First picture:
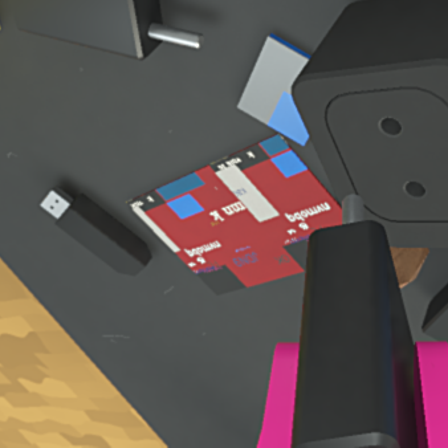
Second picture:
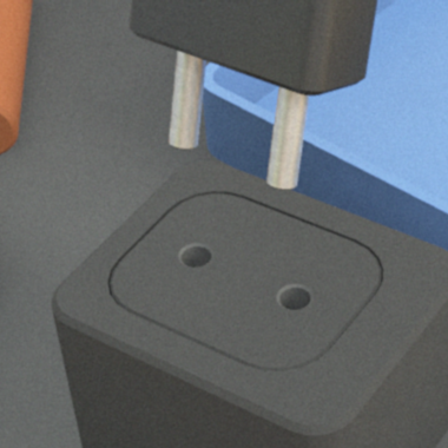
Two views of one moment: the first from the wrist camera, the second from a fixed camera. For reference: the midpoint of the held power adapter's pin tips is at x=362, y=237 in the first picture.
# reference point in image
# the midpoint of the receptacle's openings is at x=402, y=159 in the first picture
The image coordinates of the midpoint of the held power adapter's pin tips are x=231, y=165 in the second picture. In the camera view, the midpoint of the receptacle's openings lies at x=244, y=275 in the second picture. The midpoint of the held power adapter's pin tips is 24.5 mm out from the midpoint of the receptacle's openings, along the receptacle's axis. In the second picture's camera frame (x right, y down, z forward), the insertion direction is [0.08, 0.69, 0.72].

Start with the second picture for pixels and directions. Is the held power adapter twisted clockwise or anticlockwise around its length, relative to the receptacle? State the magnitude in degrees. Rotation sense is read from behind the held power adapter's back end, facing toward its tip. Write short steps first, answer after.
Across its tip, its midline runs from x=172, y=142 to x=292, y=190
Matched to the receptacle, that would run from x=167, y=144 to x=298, y=188
So it's rolled about 7° clockwise
=> Clockwise, 7°
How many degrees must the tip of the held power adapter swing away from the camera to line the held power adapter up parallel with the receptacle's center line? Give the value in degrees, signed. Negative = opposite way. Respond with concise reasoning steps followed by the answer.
If it were straight, the held power adapter would be seen about 50° from end-on
It's seen about 69° from end-on
Its back end leans 69 - 50 = 19° further from the camera, so its tip points nearer to the camera
=> 19
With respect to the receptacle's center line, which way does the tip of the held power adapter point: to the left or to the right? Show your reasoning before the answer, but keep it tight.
Tip at x=231, y=165
20 mm back along its center line: x=246, y=32
If it were straight, that would be at x=221, y=52
The difference has a component of 26.8 px to the right
At about 7.23 px/mm, that's 26.8 / 7.23 = 3.7 mm
Its back end leans asin(3.7 / 20) = 11° that way, so its tip points to the left
=> Left
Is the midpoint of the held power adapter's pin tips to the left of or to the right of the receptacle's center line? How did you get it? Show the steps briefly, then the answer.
Tip at x=231, y=165, receptacle at x=244, y=275
Gap along the axis ≈ 24.5 mm
Pushed straight in, it lands at x=241, y=284
Its miss has a component of 4.4 px to the left
Scale that way ≈ 6.29 px/mm
Offset = 4.4 / 6.29 = 0.7 mm
=> Left
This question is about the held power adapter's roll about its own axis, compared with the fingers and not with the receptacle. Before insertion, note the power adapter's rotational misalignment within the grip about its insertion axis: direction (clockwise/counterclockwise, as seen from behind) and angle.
Counterclockwise, 11°
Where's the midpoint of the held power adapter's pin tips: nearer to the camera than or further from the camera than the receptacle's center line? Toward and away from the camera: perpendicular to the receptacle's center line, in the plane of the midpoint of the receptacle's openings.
Nearer
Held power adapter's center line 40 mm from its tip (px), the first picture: x=365, y=399
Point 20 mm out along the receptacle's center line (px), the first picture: x=376, y=220
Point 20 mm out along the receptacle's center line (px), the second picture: x=236, y=179
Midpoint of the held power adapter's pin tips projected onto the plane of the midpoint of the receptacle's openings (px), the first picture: x=395, y=162
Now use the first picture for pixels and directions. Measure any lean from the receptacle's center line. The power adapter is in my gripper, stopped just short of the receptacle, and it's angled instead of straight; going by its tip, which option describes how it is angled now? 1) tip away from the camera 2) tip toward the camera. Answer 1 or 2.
1
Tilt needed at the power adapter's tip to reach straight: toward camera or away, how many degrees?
Toward, 15°
